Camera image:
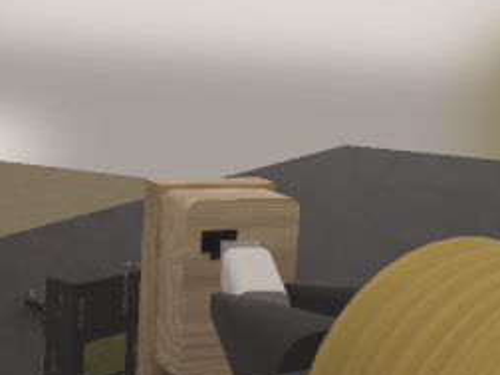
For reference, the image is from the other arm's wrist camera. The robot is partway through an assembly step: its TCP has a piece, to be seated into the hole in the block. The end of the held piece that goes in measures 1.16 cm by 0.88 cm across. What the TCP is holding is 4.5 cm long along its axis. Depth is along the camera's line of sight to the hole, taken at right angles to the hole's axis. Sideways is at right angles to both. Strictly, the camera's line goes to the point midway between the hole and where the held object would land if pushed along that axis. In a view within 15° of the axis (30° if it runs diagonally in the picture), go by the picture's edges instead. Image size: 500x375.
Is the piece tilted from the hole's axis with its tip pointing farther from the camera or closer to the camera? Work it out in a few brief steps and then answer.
Tip at (239, 250)
30 mm back along its center line: (253, 292)
If it were straight, that would be at (289, 274)
The difference has a component of 21.1 px closer to the camera
At about 3.11 px/mm, that's 21.1 / 3.11 = 6.8 mm
Its tail end leans asin(6.8 / 30) = 13° that way, so its tip points farther from the camera
=> Farther

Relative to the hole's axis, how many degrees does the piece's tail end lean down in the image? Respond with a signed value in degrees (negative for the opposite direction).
16

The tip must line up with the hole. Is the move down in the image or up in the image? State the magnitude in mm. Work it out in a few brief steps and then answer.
Tip at (239, 250), hole at (219, 241)
Gap along the axis ≈ 13.9 mm
Pushed straight in, it lands at (219, 241)
Its miss has a component of 0.2 px up in the image
Scale that way ≈ 3.21 px/mm
Offset = 0.2 / 3.21 = 0.1 mm
=> Down, 0.1 mm

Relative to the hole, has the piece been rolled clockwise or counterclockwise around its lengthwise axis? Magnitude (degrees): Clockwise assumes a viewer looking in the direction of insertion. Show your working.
Across its tip, its midline runs from (220, 251) to (258, 250)
Matched to the hole, that would run from (220, 249) to (258, 252)
So it's rolled about 4° counterclockwise
=> Counterclockwise, 4 deg

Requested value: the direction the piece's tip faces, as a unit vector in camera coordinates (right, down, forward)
[-0.14, -0.32, 0.94]

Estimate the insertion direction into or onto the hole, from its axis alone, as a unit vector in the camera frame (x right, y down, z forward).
[-0.46, -0.17, 0.87]

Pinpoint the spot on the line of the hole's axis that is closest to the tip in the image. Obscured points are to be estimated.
(239, 251)
